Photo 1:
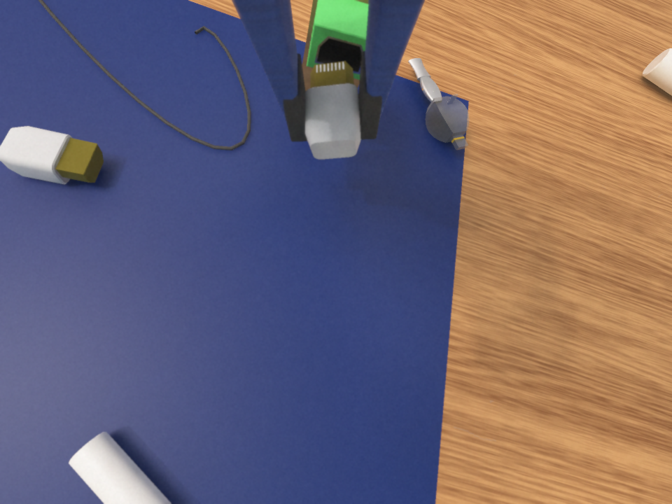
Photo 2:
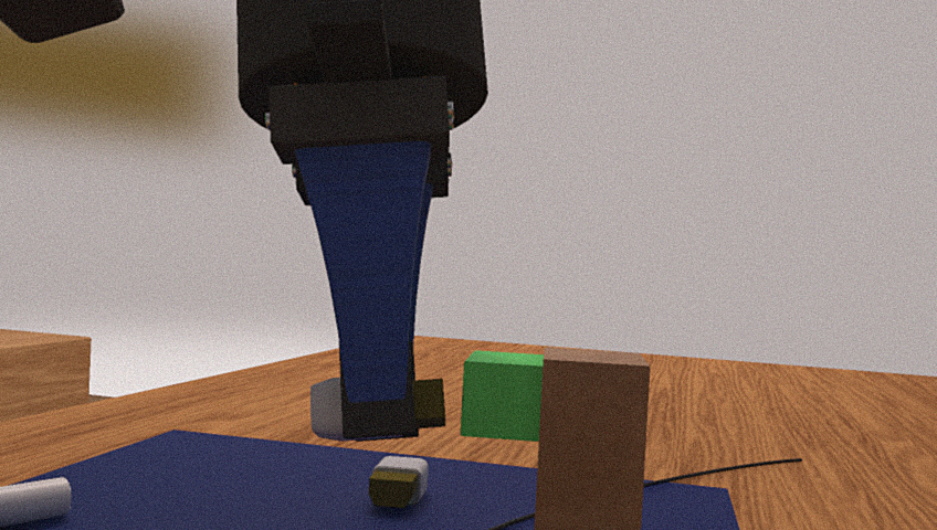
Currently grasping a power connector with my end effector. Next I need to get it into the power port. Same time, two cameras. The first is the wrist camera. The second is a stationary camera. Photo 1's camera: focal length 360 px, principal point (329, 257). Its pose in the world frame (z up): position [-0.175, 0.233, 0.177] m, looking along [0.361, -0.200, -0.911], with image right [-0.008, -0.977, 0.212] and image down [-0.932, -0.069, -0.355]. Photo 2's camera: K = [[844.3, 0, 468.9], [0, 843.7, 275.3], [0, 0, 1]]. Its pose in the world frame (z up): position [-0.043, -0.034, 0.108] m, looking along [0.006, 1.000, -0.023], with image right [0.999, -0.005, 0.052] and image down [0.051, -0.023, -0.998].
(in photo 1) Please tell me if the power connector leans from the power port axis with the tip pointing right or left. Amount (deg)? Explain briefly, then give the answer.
Tip at (331, 72)
30 mm back along its center line: (333, 135)
If it were straight, that would be at (324, 127)
The difference has a component of 9.9 px right
At about 2.5 px/mm, that's 9.9 / 2.5 = 4.0 mm
Its rear end leans asin(4.0 / 30) = 8° that way, so its tip points left
Answer: 8° left

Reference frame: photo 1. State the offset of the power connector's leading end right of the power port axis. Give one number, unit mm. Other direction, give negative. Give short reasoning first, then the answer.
Tip at (331, 72), power port at (341, 55)
Gap along the axis ≈ 6.6 mm
Pushed straight in, it lands at (333, 61)
Its miss has a component of 7.0 px left
Scale that way ≈ 2.34 px/mm
Offset = 7.0 / 2.34 = 3.0 mm
Answer: -3.0

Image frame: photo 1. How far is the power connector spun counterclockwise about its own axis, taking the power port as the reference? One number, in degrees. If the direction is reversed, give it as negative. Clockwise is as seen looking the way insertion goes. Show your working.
Across its tip, its midline runs from (310, 75) to (352, 70)
Matched to the power port, that would run from (310, 69) to (352, 75)
So it's rolled about 19° counterclockwise
Answer: 19

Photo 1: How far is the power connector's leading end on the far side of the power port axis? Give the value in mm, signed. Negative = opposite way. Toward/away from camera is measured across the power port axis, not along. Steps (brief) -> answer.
Photo 1: tip at (331, 72), power port at (341, 55)
Photo 2: tip at (444, 402), power port at (467, 390)
Let g be the gap along the axis, d the offset away from photo 1's camera, and s the offset to the right in photo 1
s ≈ -3.0 mm
In photo 1 it looks 7.0 mm out along the axis: 0.62 g + 0.78 d + 0.01 s = 7.0
In photo 2 it looks 6.2 mm out along the axis: 1.0 g + 0.1 s = 6.2
Solving: g = 6.5 mm, d = 3.8 mm
Answer: 3.8

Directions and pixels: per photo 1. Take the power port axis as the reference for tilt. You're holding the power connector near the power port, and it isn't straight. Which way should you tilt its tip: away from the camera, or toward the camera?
away
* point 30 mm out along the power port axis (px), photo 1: (334, 109)
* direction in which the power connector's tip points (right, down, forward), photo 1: [-0.02, -0.97, 0.24]
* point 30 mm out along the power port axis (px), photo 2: (362, 383)
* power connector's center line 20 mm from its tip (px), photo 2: (374, 407)
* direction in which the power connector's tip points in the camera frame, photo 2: [1.00, -0.07, 0.04]
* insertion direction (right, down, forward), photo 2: [0.99, 0.05, -0.10]
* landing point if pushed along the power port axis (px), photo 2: (467, 403)
